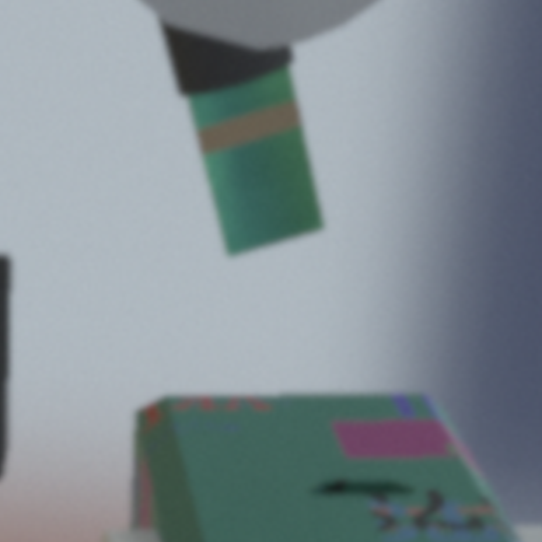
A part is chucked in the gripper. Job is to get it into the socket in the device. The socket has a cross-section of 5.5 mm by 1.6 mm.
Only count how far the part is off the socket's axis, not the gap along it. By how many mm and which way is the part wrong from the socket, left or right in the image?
5.2 mm left

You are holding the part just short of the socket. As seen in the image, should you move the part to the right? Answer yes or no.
Yes

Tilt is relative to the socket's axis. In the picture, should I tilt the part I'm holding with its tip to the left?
Yes

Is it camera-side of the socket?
Yes.

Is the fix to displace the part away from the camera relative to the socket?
Yes

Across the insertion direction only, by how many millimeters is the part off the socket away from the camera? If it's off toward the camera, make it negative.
-1.2 mm

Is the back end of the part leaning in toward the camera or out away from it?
toward

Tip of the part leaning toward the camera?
No

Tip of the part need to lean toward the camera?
Yes
